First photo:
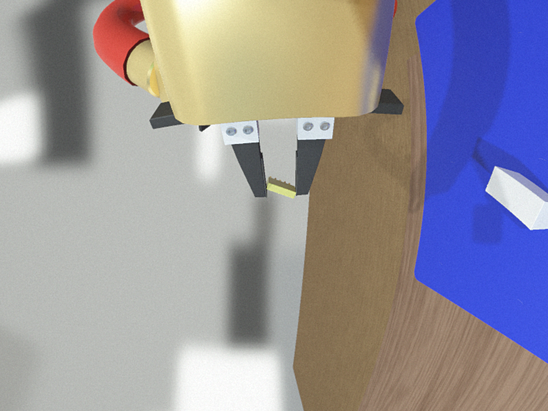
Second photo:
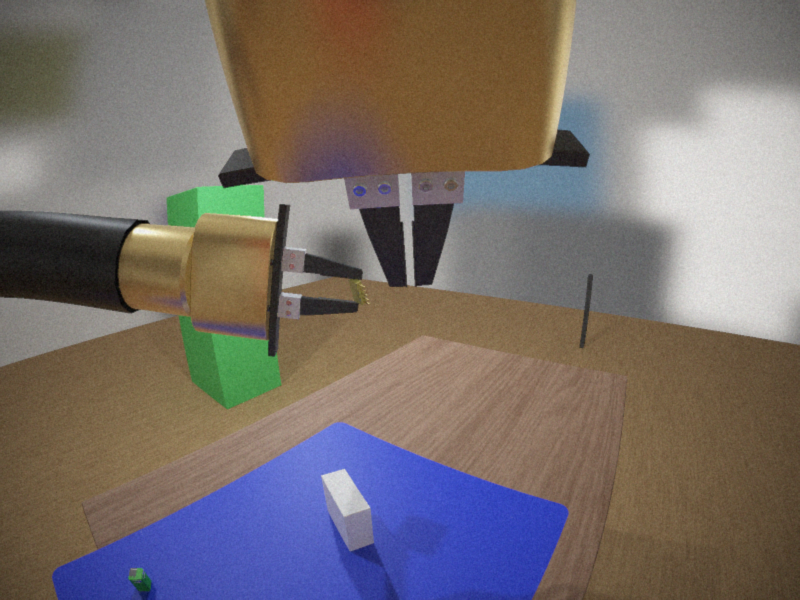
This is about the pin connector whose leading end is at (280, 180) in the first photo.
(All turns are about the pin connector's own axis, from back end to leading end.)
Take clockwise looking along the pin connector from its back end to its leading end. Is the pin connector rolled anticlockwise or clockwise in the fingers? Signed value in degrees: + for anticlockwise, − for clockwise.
-24
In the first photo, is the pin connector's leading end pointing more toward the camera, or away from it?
away
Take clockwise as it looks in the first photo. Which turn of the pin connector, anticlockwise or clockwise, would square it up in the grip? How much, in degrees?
24° anticlockwise
